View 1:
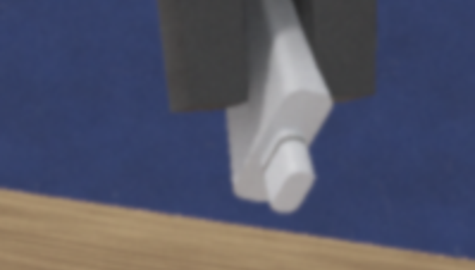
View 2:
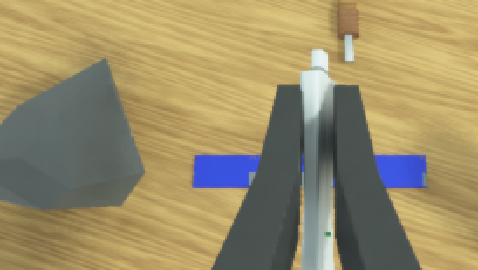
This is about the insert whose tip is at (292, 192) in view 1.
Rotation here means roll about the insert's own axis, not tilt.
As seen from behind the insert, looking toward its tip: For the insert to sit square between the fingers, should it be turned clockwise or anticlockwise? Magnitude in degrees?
19.0° clockwise
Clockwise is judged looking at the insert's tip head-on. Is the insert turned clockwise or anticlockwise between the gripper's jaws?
Clockwise
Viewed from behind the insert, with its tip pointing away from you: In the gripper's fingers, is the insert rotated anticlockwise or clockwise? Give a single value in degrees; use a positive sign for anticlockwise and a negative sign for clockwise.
19.0
